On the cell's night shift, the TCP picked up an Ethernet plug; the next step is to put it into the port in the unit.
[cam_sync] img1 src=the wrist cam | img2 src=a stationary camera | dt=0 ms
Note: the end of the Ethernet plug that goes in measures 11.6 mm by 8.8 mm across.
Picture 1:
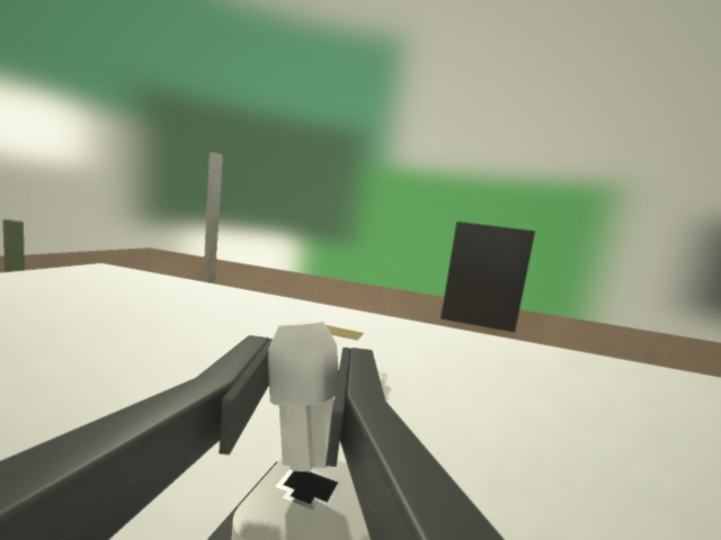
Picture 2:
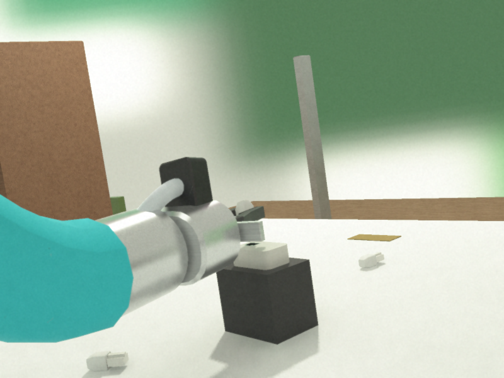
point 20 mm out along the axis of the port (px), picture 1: (319, 410)
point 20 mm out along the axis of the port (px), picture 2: (249, 222)
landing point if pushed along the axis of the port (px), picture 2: (251, 244)
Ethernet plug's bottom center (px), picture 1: (310, 460)
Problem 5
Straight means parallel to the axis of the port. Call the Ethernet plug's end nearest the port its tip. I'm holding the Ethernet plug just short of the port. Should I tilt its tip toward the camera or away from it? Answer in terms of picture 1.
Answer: Away from the camera.
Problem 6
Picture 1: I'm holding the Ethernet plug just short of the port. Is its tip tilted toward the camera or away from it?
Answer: Toward the camera.
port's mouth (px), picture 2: (252, 244)
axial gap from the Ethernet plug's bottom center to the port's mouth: 7.6 mm
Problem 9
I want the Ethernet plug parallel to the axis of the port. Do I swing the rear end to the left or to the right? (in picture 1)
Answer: right
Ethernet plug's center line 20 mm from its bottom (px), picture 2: (245, 215)
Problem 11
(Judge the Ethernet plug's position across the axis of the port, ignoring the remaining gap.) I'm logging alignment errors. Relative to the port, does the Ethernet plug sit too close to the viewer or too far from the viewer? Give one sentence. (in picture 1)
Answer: It sits too close to the viewer.
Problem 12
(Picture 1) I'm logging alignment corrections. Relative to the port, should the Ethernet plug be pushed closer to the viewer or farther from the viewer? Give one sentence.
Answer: It should be pushed farther from the viewer.
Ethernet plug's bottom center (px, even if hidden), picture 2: (249, 236)
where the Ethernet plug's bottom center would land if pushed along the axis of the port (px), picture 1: (307, 488)
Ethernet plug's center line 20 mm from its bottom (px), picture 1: (305, 377)
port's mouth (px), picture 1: (311, 483)
